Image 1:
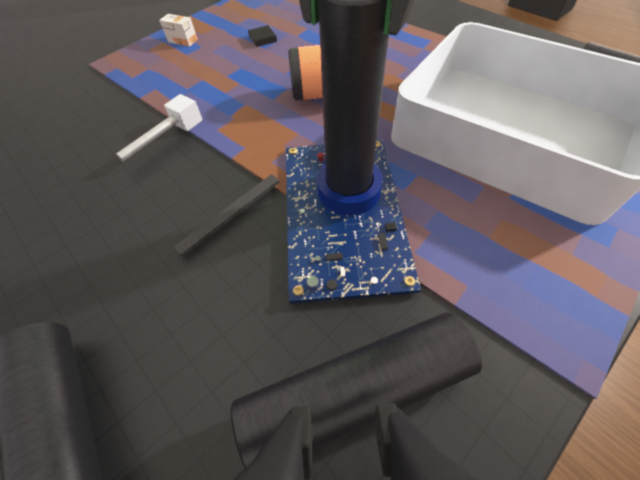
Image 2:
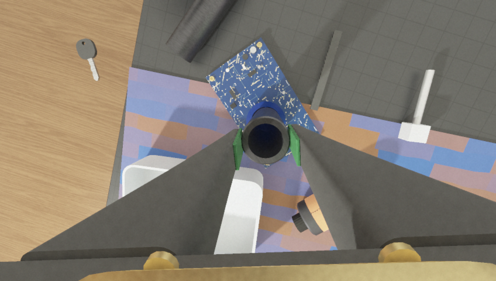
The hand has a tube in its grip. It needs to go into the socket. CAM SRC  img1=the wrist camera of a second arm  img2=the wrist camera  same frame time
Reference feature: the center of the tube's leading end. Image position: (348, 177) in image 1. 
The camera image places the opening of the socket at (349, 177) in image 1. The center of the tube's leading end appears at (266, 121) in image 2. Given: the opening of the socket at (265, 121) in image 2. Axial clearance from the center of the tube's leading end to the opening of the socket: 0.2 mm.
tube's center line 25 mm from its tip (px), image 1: (350, 147)
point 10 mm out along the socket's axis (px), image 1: (350, 166)
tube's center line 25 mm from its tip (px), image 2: (266, 124)
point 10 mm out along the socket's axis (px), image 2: (265, 122)
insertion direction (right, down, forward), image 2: [0.09, -0.20, 0.98]
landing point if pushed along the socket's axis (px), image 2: (266, 121)
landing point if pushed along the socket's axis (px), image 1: (348, 177)
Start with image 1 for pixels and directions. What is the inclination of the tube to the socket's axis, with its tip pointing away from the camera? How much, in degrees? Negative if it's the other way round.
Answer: 0
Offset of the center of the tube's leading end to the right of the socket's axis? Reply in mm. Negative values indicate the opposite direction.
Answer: -0.5
